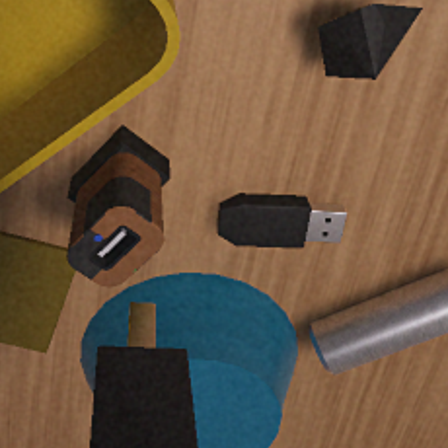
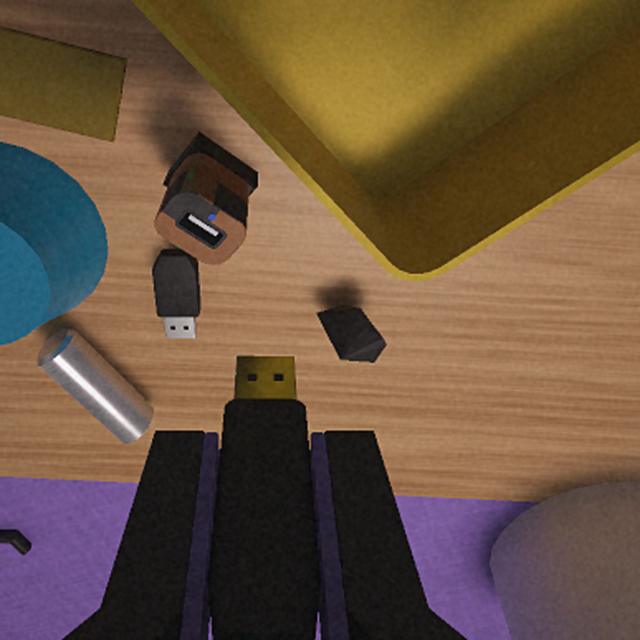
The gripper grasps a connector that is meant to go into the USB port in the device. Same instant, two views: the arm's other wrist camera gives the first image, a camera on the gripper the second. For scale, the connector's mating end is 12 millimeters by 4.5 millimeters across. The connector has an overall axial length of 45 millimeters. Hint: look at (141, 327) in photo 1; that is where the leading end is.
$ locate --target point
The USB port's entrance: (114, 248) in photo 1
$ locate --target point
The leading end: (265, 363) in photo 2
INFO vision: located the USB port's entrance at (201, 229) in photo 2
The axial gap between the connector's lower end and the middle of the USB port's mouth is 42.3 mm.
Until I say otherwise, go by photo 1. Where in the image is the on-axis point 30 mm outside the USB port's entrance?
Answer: (108, 344)
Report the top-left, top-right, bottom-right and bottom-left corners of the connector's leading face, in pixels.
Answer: (129, 300), (155, 302), (151, 352), (127, 351)
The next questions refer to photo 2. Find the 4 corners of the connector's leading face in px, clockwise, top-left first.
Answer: (236, 354), (294, 355), (293, 371), (237, 371)
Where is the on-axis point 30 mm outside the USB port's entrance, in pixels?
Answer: (185, 301)
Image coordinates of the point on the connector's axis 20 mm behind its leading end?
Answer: (264, 453)
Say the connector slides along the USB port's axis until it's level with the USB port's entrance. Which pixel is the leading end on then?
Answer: (265, 246)
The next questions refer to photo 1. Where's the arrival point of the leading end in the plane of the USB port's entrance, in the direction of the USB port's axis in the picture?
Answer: (140, 189)
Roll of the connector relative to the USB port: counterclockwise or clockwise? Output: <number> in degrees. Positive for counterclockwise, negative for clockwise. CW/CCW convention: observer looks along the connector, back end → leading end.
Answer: 38
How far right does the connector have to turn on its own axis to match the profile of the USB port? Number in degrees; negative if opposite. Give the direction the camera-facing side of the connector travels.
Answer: 38
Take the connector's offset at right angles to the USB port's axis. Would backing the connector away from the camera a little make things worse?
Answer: No
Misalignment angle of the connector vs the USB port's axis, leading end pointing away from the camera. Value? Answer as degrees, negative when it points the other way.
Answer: 0
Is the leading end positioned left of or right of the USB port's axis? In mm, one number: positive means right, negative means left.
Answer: 6
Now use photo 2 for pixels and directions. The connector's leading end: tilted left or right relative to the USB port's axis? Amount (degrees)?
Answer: 0°
